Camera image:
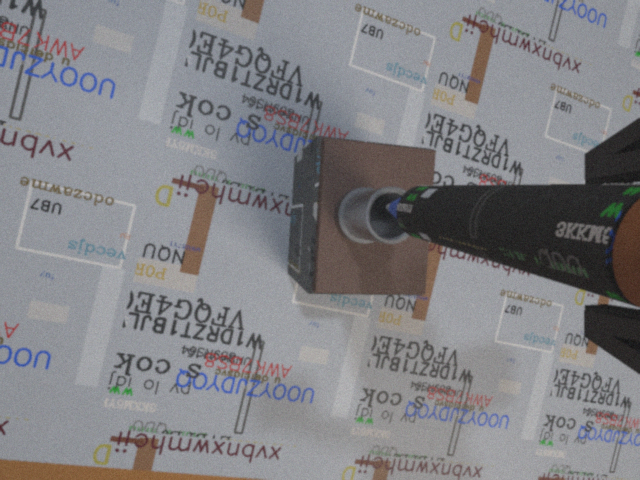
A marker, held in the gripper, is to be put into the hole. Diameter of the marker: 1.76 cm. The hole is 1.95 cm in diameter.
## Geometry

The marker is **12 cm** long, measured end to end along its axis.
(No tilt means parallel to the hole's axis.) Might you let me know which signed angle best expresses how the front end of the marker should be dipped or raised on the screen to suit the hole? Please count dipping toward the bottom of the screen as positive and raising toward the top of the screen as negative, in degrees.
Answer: +4.2°
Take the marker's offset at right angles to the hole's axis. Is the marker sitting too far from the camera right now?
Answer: No
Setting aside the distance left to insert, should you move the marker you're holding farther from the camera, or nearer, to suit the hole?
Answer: Farther
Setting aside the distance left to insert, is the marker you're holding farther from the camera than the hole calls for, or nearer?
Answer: Nearer
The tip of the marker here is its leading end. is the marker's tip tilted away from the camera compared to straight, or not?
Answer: yes
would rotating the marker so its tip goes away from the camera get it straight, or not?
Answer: no
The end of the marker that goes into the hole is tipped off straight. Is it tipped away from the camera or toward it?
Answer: away
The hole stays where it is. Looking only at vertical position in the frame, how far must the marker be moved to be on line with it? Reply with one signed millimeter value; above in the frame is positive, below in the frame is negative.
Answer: -4 mm
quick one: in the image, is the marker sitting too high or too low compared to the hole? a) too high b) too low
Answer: a
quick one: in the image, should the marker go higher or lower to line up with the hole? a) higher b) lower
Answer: b
